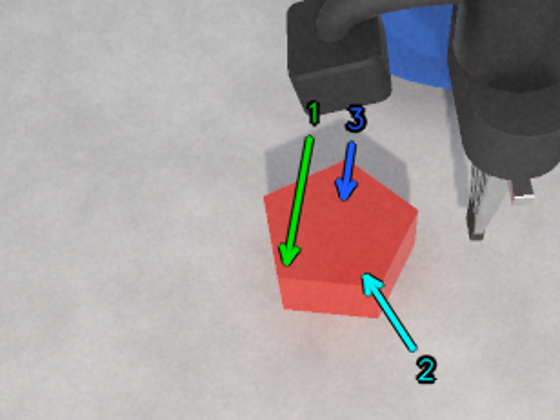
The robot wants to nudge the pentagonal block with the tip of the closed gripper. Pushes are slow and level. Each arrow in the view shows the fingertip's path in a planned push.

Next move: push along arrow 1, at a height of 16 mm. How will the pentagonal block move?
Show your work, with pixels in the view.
The push goes from [309, 138] to [286, 262].
In the view, it goes mostly down.
The center of mass is at [338, 241].
The push's line passes left of the center of mass.
Pushing down, left of the center of mass, turns it counterclockwise.
Answer: It slides, and turns counterclockwise by about 40° (seen from above).
